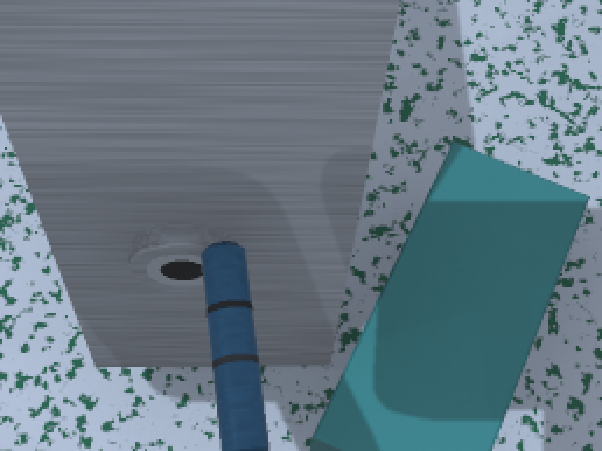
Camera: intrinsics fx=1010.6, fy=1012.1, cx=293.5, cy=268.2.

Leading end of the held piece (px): [222, 246]
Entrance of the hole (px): [182, 270]
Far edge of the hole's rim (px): [183, 280]
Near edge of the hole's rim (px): [182, 260]
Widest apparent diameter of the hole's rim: 45 px
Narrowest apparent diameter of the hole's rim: 20 px
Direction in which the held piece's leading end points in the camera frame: [-0.13, -0.93, 0.33]
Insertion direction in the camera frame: [-0.03, -0.89, 0.45]
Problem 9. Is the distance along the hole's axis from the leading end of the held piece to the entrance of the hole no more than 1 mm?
Yes
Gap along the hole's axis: 0.5 mm
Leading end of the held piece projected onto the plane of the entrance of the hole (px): [222, 243]
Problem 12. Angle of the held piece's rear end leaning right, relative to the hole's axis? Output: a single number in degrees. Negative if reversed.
7
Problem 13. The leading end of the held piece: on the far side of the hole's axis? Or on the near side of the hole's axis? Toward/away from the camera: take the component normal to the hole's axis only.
Near side
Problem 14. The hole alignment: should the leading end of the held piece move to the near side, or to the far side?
Far side
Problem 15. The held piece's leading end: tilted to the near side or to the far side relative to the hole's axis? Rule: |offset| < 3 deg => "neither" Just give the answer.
Near side
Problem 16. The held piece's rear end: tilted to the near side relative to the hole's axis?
No
